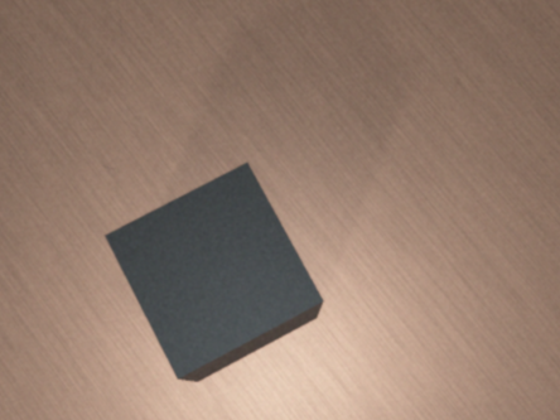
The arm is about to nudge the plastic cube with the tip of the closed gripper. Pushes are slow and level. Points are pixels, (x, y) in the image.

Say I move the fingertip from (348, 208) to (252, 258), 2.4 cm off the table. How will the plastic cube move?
It slides along with almost no turn.
